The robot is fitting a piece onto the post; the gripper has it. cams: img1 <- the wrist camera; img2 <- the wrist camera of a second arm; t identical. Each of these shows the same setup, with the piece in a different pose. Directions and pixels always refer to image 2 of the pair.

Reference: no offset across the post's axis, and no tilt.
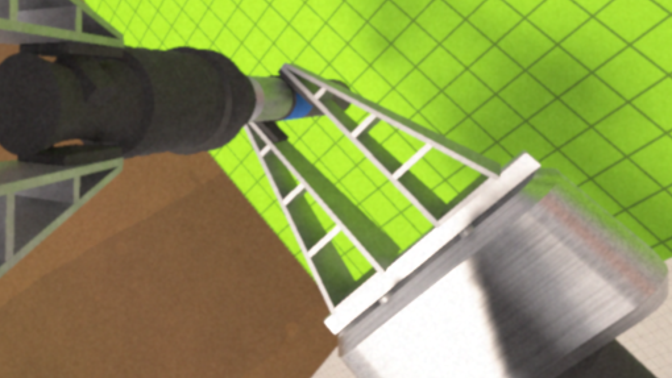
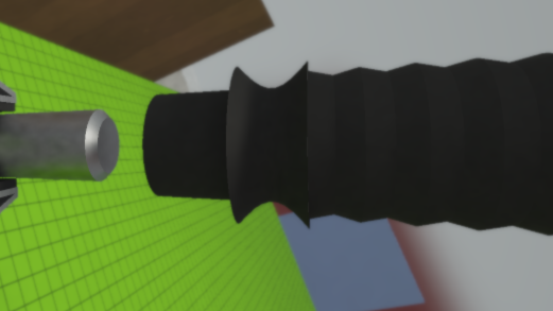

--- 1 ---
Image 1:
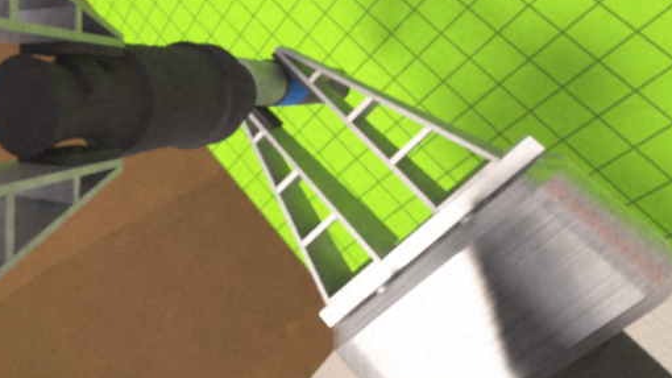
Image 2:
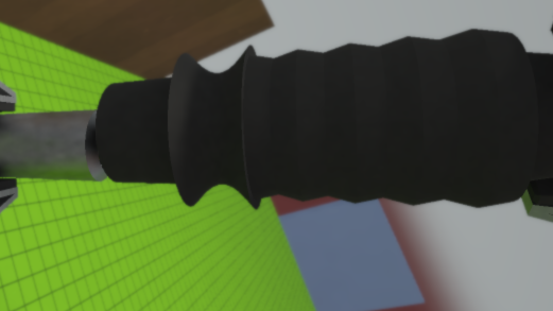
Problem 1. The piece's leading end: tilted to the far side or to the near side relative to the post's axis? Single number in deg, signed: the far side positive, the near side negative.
1
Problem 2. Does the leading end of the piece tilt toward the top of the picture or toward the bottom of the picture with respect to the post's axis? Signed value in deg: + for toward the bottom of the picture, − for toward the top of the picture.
1
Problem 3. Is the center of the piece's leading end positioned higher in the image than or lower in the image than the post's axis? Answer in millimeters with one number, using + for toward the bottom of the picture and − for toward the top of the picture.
-2.8
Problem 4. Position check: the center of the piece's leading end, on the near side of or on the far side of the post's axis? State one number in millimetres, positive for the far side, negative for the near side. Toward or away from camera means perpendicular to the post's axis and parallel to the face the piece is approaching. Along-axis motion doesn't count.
-2.4
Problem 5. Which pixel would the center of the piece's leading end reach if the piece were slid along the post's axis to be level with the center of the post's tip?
(104,133)

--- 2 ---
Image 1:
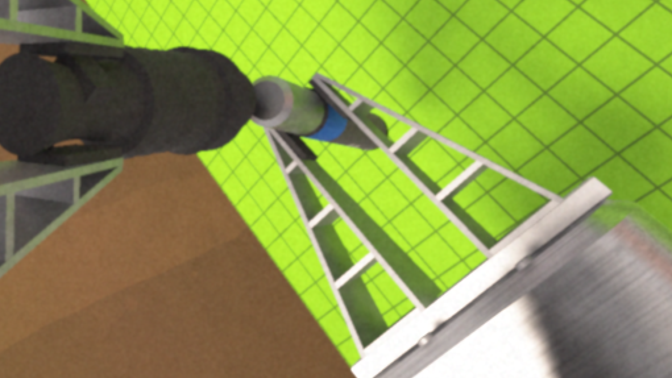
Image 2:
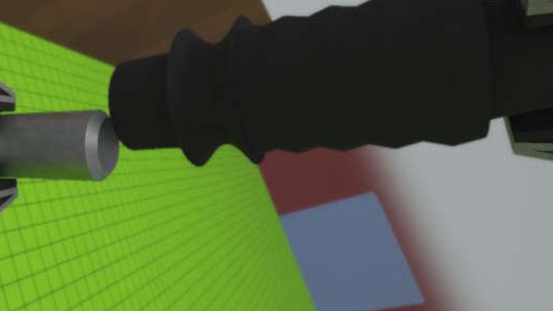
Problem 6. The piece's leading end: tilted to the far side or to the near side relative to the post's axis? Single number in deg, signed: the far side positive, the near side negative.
7
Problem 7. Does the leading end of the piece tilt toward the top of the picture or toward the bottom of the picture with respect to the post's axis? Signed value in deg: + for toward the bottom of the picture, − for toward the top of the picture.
4
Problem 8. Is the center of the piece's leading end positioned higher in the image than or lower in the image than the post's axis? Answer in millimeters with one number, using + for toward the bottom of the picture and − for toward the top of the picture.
-9.1
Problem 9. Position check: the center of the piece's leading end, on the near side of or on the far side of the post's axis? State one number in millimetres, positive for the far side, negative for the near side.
9.9
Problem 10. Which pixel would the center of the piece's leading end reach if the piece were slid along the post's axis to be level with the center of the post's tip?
(124,106)
